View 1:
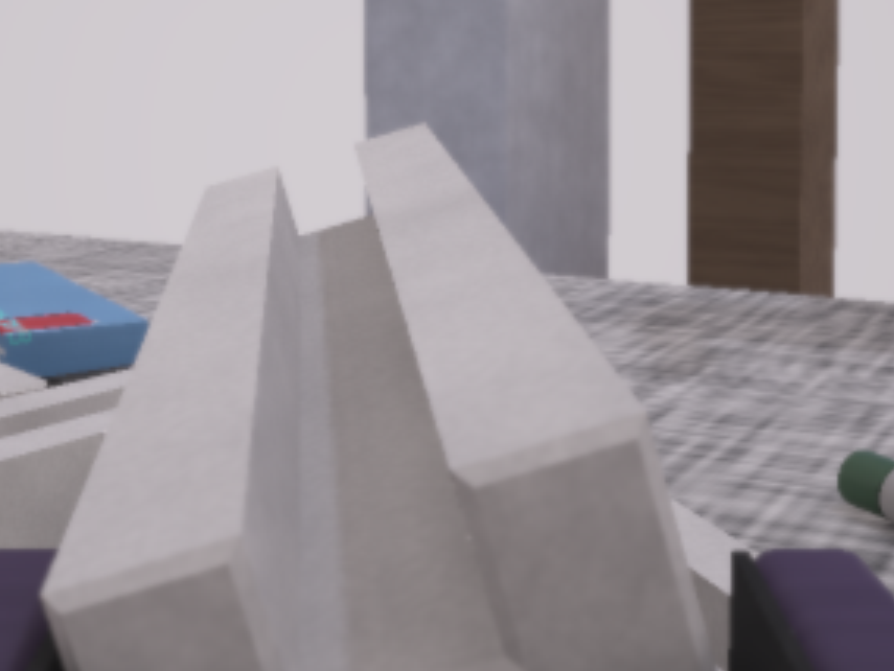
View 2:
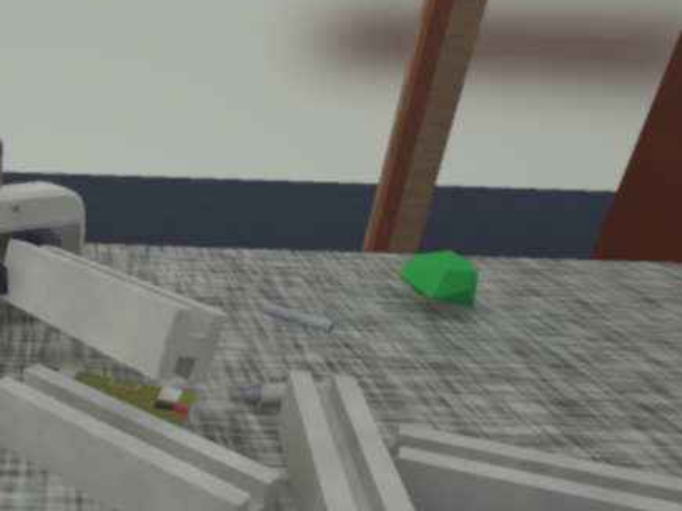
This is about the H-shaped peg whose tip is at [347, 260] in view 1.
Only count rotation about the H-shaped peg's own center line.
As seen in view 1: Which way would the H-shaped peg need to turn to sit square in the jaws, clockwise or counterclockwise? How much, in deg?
clockwise, 16°
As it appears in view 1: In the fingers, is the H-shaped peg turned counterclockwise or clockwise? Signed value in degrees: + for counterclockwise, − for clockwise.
16
